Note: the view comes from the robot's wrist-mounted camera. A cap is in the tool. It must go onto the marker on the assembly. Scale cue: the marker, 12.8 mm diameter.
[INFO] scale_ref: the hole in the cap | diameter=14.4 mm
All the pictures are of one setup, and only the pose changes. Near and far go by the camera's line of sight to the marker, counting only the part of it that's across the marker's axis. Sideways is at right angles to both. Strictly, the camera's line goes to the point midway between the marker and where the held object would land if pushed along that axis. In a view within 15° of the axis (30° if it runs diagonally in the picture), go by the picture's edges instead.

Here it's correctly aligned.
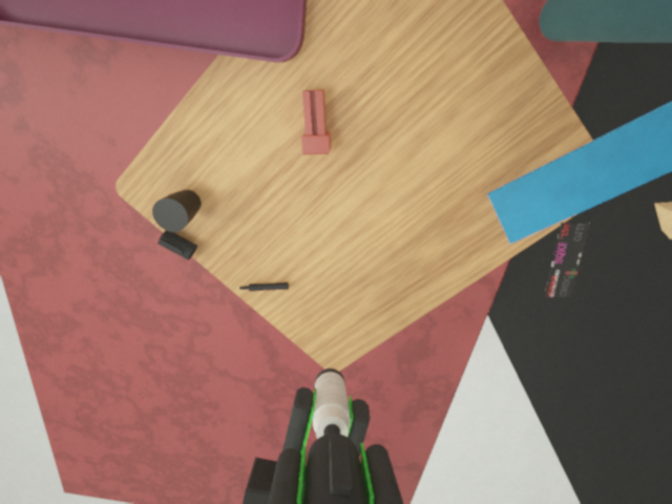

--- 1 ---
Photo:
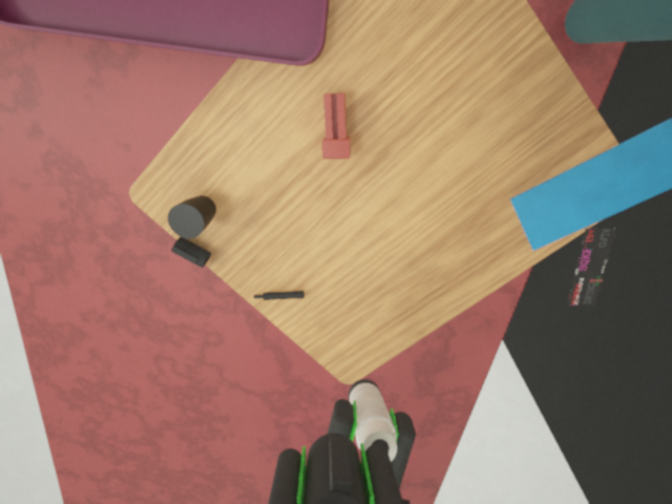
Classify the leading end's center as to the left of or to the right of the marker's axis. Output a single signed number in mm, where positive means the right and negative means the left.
-15.5

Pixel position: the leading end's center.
[333, 459]

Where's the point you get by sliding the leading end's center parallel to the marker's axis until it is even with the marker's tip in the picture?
[333, 458]

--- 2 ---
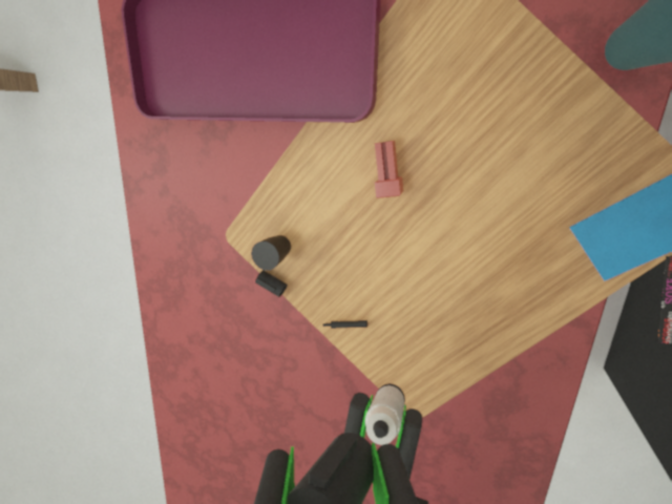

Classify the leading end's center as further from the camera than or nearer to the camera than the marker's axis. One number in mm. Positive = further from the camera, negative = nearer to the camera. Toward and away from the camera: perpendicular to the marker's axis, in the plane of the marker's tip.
+3.1

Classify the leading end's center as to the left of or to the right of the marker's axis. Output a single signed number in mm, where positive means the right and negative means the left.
-5.1

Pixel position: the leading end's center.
[353, 459]

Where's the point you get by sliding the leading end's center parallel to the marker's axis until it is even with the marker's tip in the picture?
[363, 434]

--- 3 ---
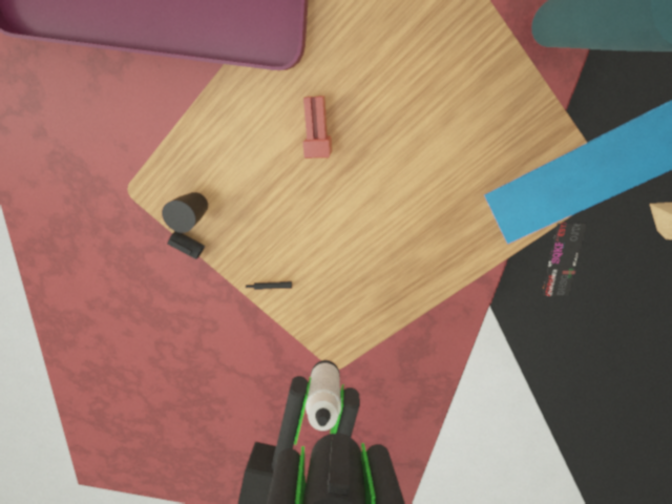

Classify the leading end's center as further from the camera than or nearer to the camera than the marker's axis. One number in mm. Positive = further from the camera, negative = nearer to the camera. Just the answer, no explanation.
+0.8

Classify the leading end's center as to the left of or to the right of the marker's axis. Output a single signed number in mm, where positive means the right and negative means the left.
+5.1

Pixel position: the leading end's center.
[336, 458]

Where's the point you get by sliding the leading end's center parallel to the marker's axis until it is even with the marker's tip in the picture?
[335, 424]

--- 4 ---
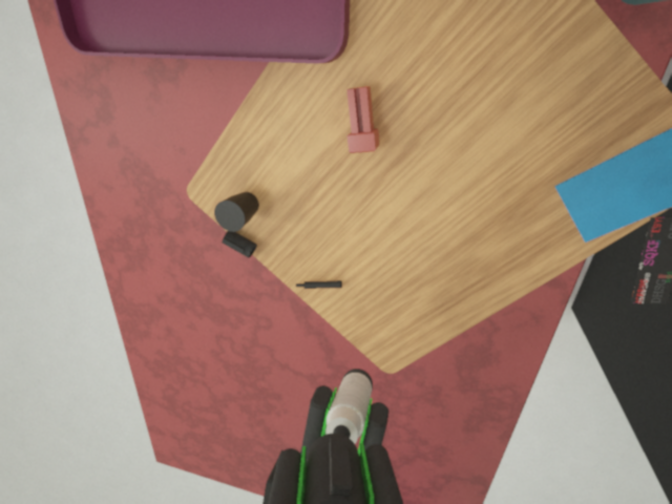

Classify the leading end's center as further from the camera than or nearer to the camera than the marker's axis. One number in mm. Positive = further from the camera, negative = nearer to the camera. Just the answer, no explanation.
+0.7

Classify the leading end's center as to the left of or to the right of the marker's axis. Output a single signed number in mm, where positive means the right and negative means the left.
-0.2

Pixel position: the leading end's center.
[333, 458]

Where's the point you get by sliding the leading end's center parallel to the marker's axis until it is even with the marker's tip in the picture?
[338, 443]

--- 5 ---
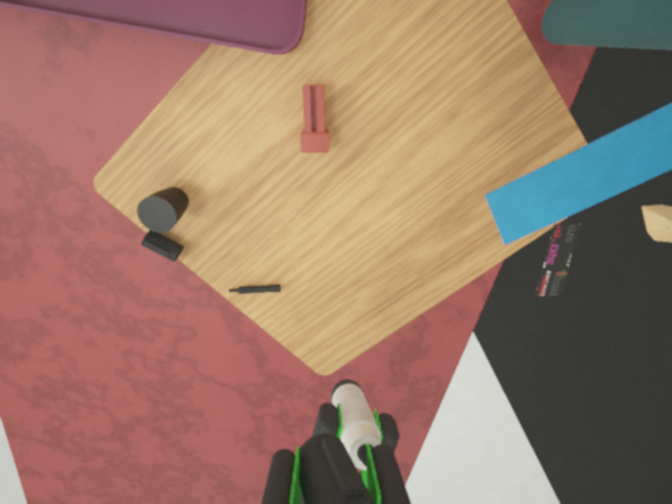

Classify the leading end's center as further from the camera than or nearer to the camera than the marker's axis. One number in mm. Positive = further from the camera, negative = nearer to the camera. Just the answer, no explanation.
-6.3

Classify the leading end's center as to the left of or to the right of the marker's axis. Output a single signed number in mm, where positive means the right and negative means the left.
-14.7

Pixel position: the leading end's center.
[321, 459]

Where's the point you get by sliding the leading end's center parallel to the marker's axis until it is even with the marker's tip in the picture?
[320, 456]

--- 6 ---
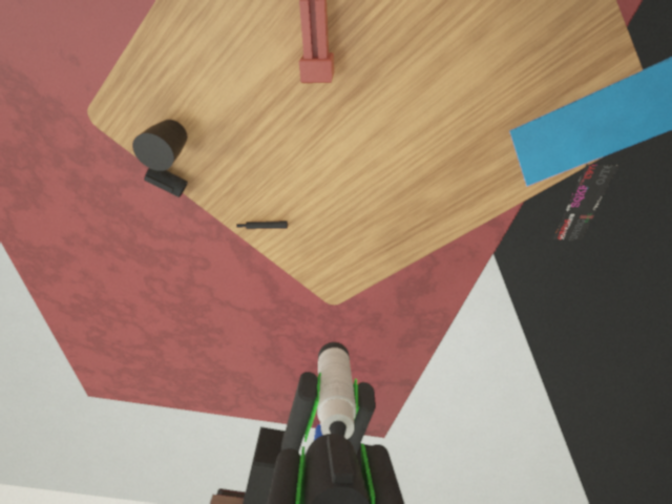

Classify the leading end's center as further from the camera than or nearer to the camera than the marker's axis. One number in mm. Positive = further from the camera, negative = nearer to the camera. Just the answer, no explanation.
-0.1

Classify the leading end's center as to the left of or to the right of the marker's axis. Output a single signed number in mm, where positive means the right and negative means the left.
-2.9

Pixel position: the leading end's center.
[330, 460]

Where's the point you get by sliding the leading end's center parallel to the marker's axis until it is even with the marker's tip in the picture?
[329, 439]

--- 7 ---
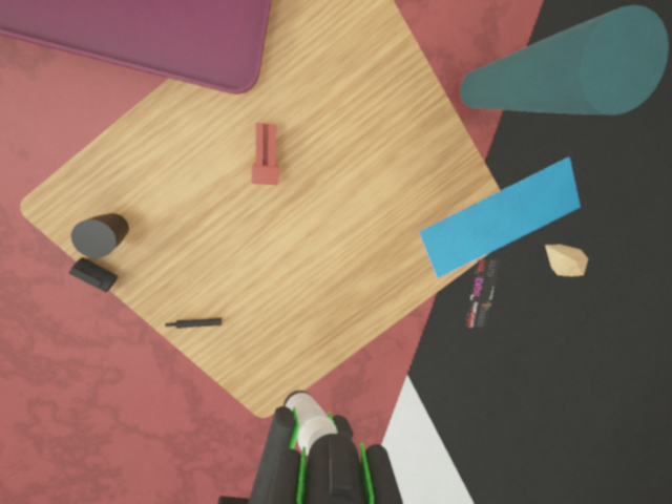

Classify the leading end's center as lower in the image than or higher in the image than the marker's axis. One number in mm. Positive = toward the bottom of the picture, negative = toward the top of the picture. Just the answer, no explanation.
-0.3

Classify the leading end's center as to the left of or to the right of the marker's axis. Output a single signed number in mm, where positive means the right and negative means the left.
0.0

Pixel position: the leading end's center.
[333, 458]

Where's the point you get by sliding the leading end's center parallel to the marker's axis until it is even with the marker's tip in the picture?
[327, 450]
